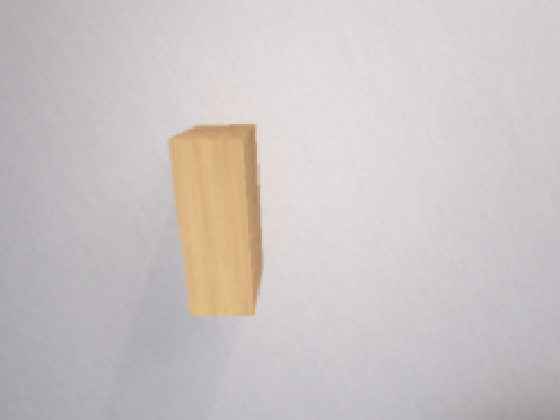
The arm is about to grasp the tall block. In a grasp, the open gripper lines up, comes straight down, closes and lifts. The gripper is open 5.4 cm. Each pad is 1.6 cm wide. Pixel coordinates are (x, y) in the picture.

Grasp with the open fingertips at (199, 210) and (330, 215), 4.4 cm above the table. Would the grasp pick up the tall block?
No
